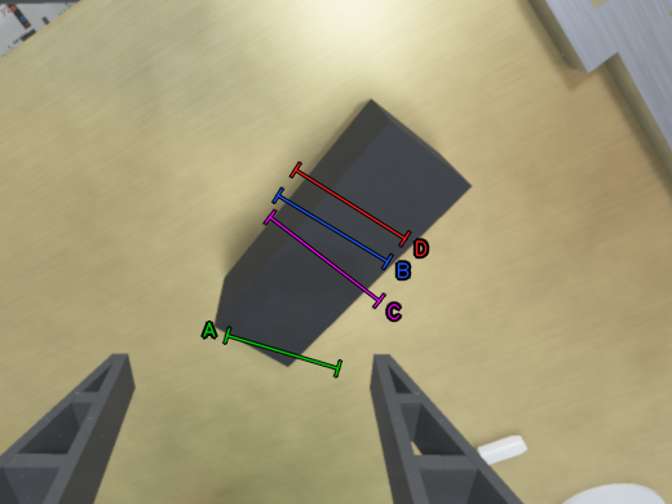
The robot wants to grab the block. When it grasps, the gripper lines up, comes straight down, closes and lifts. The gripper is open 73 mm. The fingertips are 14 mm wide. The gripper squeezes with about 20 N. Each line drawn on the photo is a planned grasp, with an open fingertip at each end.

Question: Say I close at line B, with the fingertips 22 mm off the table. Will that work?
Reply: Yes
